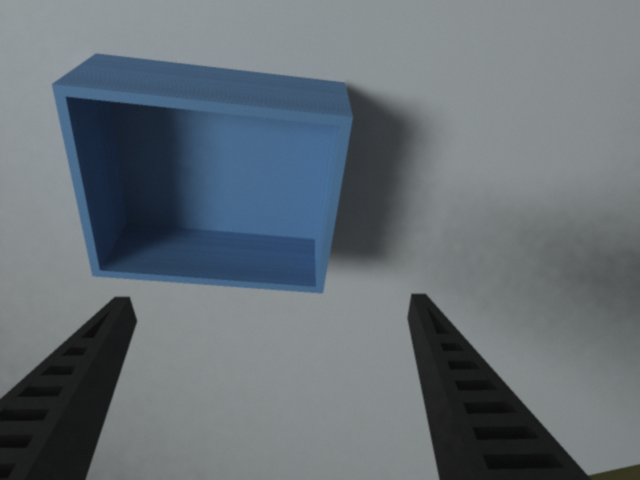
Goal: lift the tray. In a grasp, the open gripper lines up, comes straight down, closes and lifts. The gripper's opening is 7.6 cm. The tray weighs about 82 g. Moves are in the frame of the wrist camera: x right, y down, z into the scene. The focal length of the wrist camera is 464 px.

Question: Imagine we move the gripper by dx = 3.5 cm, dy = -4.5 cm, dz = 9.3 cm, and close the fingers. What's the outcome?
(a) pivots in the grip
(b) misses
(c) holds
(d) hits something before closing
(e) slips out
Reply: c
